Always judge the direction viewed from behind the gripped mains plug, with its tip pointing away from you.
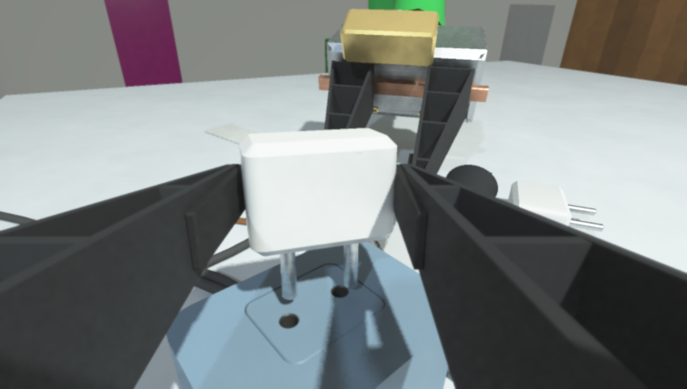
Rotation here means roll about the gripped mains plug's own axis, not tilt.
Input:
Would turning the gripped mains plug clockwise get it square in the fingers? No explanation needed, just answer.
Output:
yes

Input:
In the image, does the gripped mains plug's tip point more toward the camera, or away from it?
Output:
away
